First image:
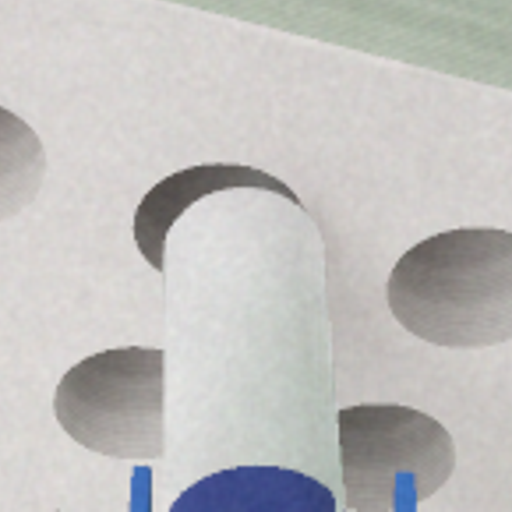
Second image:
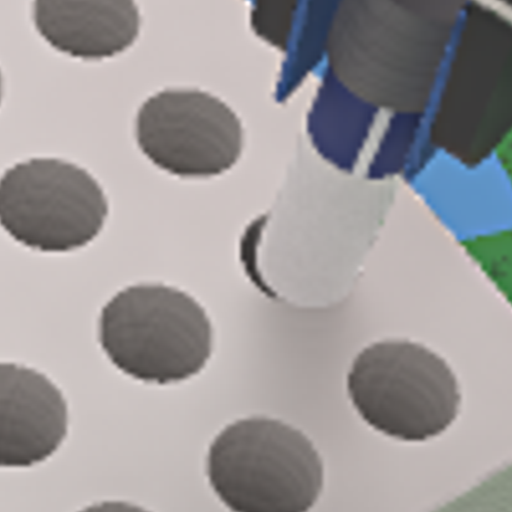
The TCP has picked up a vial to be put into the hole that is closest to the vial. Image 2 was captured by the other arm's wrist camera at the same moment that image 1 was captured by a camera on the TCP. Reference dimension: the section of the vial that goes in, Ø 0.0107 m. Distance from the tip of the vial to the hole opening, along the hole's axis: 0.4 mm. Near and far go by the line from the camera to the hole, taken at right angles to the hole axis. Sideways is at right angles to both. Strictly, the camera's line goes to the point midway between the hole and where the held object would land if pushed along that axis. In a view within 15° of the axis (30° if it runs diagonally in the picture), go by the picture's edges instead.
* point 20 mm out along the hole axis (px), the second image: [335, 149]

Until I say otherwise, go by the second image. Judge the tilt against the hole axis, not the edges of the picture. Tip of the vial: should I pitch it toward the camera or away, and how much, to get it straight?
Away, 3°

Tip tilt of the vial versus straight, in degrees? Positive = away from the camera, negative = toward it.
-3°
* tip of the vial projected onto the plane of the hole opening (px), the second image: [302, 271]
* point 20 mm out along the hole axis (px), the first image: [223, 471]
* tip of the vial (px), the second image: [303, 269]
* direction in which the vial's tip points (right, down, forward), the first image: [-0.02, -0.48, 0.87]

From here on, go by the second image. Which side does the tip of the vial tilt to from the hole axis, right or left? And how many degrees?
left, 1°

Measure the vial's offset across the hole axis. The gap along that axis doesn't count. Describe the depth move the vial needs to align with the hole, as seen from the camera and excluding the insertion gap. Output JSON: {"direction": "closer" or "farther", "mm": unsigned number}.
{"direction": "farther", "mm": 1.3}

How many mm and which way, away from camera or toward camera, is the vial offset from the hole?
1.3 mm toward the camera.
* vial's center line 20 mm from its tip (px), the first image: [253, 475]
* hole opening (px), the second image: [295, 257]
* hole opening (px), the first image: [220, 227]
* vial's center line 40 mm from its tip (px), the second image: [406, 30]
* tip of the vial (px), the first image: [242, 242]
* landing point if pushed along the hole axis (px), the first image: [242, 237]

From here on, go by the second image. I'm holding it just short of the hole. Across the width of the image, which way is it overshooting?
To the right.

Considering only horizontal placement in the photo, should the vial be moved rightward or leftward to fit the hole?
It should be moved leftward.
